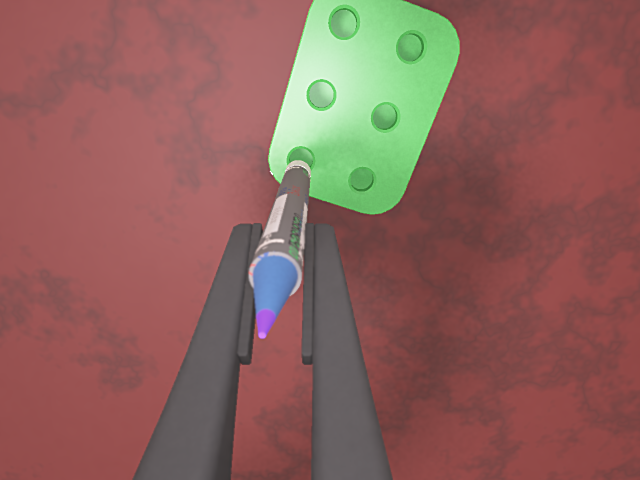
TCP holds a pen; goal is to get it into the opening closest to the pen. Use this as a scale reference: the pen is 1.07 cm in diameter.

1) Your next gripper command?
It's lined up and straight, so push it straight in.
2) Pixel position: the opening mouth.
(300, 160)
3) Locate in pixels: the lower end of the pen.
(298, 172)
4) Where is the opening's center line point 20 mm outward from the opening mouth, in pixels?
(299, 169)
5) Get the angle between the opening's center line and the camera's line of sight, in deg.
11
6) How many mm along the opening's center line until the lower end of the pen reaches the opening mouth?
Unclear when looking along the axis: probably 17 to 39 mm. A side view would help.
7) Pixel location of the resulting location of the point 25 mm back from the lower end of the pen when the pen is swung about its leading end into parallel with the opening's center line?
(295, 186)
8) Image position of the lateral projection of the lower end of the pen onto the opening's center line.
(298, 172)
